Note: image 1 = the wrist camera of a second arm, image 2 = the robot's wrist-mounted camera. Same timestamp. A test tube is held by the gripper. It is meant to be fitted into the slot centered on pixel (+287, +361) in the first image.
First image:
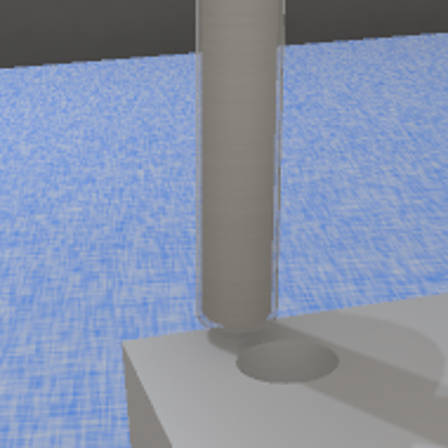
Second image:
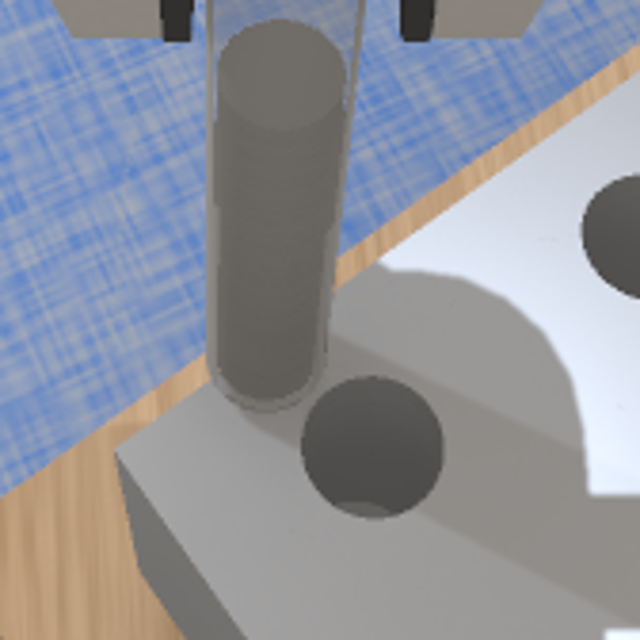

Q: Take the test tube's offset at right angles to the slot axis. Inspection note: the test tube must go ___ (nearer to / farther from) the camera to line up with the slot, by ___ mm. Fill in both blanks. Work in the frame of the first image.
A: Nearer to, 12 mm

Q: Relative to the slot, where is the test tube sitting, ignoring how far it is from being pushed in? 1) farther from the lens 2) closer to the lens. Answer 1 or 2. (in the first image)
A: 1

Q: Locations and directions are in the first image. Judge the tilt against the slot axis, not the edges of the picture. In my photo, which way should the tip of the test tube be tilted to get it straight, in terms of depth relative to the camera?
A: Away from the camera

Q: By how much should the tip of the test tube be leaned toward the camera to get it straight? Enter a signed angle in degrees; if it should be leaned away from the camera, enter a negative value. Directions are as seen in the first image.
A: -4°

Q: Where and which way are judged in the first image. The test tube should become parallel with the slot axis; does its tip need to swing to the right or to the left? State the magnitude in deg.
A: right, 3 degrees

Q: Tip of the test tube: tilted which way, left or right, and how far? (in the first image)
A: 3° to the left
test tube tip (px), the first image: (236, 320)
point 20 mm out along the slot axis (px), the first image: (283, 228)
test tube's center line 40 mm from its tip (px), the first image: (239, 54)
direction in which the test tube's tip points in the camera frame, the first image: [0.02, 0.95, 0.32]
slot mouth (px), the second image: (372, 446)
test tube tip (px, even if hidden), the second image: (265, 358)
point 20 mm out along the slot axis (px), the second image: (382, 377)
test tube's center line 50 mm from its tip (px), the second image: (280, 101)
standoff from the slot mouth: 2 mm
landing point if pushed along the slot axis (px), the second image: (265, 364)
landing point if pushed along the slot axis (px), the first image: (236, 329)
